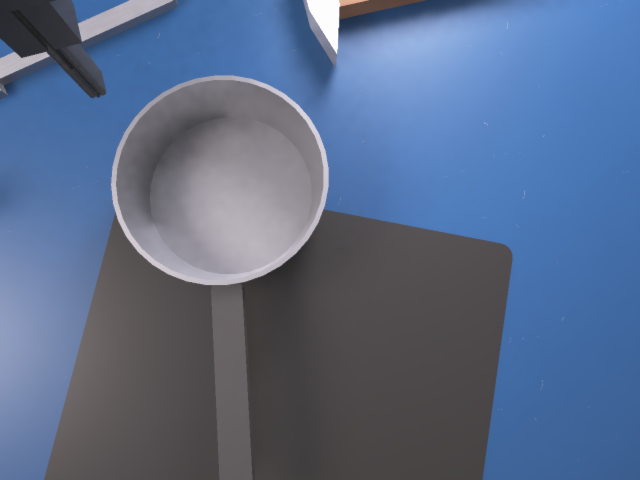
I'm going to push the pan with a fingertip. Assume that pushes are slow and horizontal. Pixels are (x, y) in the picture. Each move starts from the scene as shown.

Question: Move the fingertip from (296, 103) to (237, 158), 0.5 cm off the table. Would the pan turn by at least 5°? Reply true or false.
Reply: true

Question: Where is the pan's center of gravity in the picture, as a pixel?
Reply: (228, 201)

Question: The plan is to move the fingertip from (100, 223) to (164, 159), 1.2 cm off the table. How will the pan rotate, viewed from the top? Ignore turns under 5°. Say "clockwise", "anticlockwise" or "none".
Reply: clockwise

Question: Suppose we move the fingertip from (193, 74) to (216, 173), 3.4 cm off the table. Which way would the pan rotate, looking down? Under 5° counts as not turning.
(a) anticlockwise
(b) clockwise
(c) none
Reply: c

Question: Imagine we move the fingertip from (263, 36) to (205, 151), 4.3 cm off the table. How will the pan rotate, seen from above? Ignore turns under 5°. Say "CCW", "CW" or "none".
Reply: CCW

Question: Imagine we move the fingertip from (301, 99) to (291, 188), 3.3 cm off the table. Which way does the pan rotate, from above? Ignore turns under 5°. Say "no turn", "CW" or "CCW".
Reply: CW

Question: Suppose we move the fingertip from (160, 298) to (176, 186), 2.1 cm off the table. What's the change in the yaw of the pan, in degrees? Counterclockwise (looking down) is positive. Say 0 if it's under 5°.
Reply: -36

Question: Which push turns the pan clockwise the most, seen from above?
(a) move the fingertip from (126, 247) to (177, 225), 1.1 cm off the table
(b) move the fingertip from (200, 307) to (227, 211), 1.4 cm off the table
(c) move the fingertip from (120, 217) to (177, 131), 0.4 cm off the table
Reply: (c)

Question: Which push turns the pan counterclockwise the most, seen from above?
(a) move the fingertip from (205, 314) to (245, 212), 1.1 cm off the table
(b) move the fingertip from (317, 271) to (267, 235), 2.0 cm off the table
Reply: (a)
